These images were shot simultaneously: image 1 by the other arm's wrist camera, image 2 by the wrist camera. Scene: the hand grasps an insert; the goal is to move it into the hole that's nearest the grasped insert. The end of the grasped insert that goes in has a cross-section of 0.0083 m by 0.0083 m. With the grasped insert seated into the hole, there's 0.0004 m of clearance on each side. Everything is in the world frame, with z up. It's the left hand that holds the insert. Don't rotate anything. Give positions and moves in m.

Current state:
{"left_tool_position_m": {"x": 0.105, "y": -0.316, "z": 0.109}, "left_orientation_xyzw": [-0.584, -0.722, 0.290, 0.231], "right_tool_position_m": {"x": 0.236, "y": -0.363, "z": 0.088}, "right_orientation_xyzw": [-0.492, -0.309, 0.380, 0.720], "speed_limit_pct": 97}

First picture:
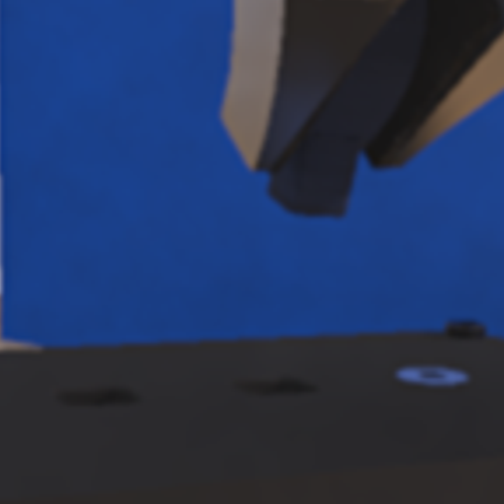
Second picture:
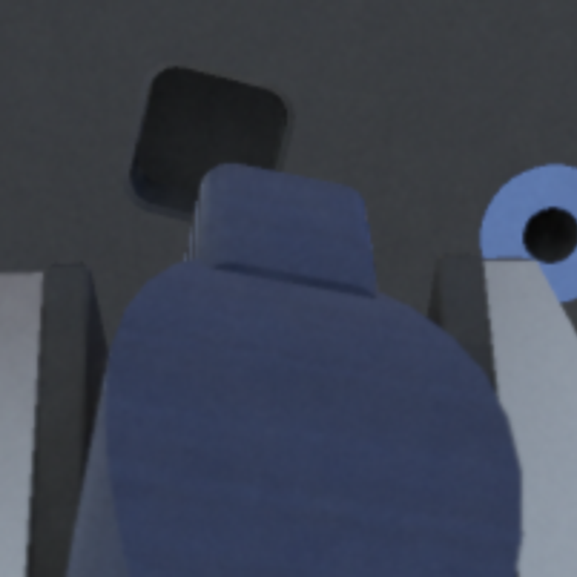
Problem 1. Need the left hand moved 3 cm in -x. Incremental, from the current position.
{"x": -0.030, "y": 0.000, "z": 0.000}
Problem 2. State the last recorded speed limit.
97%
